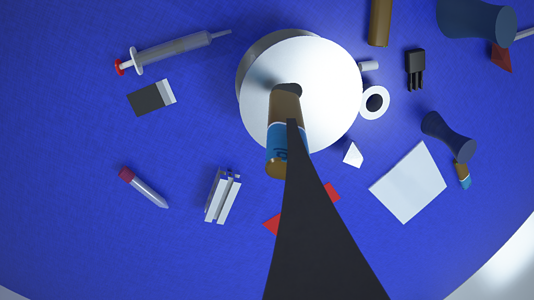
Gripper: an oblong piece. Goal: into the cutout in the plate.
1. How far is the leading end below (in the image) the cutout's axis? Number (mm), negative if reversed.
-1.0
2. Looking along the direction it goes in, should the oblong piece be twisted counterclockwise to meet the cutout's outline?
Yes.
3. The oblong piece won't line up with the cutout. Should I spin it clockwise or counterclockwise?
Spin it 15° counterclockwise.
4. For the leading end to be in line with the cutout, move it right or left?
Right
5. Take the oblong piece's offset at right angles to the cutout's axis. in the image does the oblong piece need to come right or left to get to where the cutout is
right
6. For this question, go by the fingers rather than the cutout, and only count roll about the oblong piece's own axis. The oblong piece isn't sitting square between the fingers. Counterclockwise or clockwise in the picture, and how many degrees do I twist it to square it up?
Counterclockwise, 15°
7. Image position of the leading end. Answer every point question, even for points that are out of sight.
(284, 98)
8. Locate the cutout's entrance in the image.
(286, 92)
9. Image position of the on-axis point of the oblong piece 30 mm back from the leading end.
(285, 118)
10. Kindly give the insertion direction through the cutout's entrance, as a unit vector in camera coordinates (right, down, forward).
[-0.17, -0.52, 0.84]
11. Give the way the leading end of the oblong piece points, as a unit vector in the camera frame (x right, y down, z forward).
[0.03, -0.54, 0.84]
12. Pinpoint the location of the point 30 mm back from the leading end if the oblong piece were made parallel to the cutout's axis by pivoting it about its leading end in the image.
(297, 117)
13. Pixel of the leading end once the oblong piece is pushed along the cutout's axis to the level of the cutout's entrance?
(280, 91)
